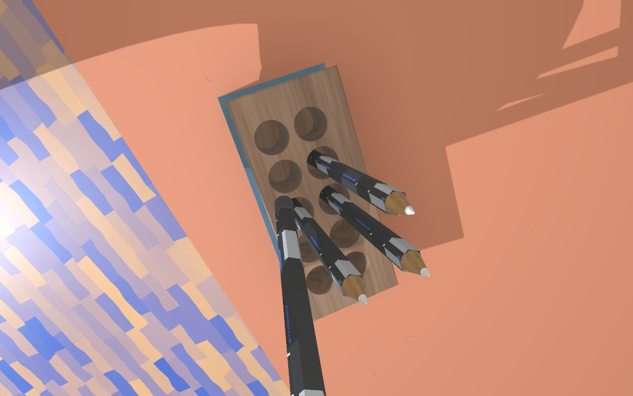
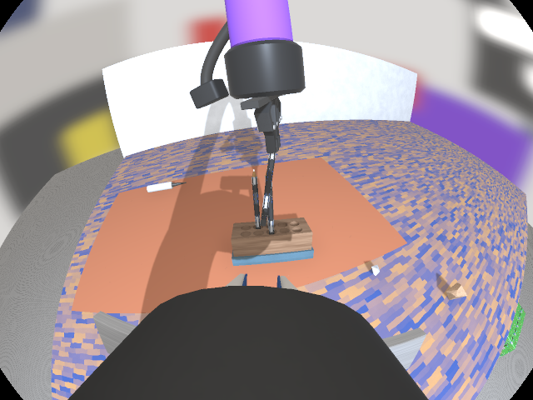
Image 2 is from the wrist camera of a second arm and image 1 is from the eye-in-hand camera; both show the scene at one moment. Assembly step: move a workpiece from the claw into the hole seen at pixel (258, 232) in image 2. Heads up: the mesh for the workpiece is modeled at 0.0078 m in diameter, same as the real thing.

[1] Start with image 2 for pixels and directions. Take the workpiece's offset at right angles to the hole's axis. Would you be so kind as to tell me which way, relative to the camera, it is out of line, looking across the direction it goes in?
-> Toward the camera
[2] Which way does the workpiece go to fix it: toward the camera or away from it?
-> Away from the camera, 5.9 mm.
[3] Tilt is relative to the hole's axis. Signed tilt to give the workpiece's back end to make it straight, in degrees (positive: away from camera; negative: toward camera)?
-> +9°
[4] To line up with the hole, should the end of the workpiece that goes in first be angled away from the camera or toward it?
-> toward
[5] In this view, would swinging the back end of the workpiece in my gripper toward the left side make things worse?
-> No
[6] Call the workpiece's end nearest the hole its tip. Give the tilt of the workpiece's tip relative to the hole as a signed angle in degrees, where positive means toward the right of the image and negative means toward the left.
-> -9°
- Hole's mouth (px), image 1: (285, 176)
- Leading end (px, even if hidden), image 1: (283, 202)
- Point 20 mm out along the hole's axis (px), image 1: (293, 185)
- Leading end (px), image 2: (263, 225)
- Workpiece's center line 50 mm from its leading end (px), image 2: (267, 193)
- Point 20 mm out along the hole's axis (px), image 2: (257, 220)
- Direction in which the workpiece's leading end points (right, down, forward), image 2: [-0.11, 0.87, 0.49]
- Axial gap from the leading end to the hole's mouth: 15.3 mm
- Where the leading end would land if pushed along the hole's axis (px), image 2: (263, 234)
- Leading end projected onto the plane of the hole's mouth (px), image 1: (278, 194)
